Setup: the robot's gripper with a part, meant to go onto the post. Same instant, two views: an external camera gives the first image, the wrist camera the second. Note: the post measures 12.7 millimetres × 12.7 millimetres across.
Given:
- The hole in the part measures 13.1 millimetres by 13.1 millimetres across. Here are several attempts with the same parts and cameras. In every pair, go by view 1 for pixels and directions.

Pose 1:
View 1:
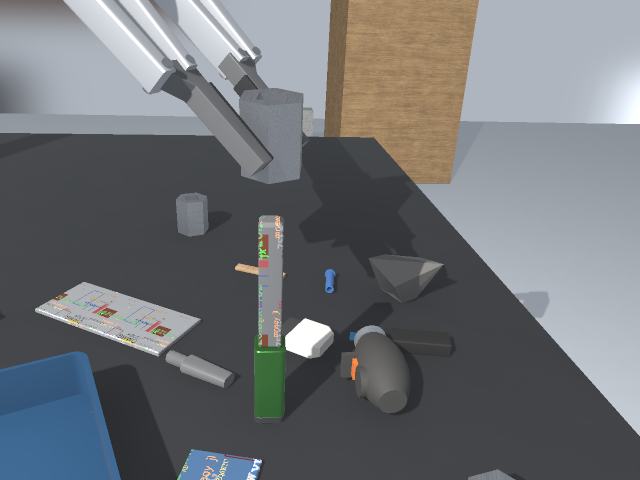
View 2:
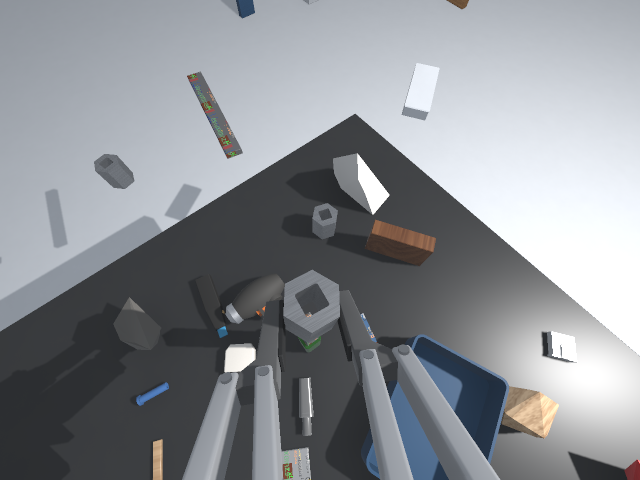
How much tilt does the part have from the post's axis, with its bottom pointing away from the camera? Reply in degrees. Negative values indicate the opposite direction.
+4
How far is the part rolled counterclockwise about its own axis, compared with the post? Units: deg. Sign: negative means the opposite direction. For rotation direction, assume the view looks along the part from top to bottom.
-6
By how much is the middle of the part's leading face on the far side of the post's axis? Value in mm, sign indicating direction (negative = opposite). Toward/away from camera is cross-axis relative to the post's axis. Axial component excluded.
-2
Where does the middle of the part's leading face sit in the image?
(272,171)

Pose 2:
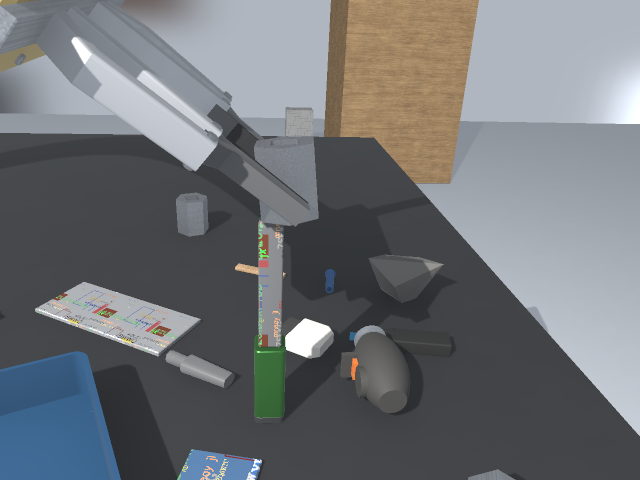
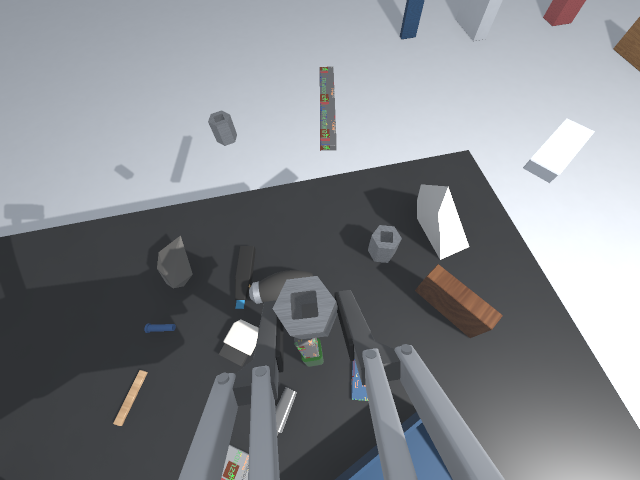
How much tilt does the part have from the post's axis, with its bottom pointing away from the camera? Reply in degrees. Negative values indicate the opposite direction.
-4
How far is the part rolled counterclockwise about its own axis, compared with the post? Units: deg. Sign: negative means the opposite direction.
-3
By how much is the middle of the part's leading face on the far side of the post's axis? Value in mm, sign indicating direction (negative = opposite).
-7
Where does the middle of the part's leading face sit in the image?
(290,215)

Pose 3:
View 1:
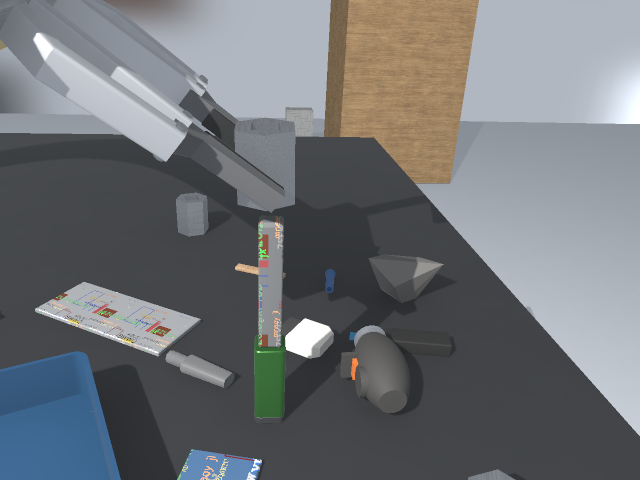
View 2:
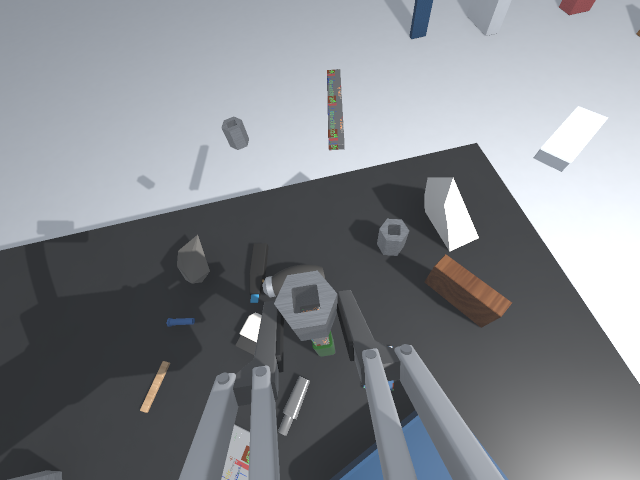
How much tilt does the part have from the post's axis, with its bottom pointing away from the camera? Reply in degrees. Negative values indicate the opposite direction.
+2
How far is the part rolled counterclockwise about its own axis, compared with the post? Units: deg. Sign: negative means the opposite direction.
0
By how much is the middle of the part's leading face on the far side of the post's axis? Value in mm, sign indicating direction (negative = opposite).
-1
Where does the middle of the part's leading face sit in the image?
(266,198)

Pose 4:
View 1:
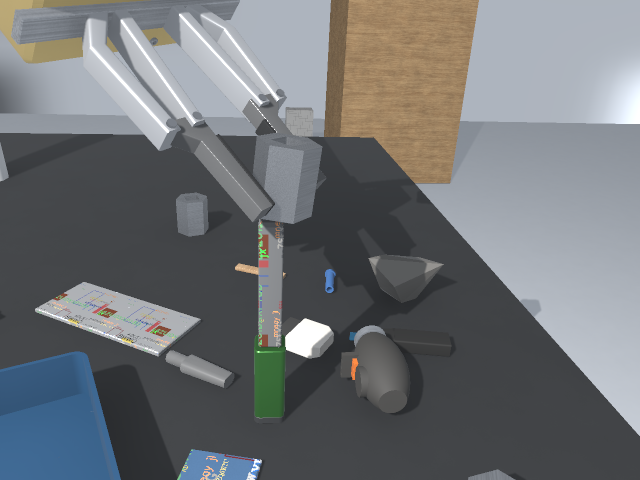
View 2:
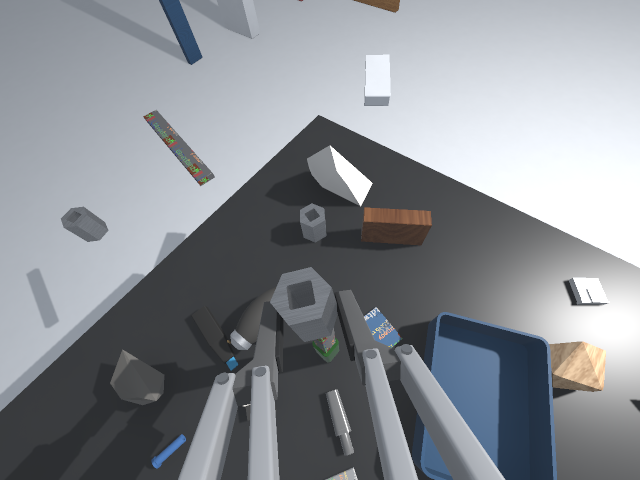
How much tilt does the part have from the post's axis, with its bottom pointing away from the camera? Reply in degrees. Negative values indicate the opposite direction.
-1
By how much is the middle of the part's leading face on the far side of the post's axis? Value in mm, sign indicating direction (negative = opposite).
0
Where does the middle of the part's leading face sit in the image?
(280,211)
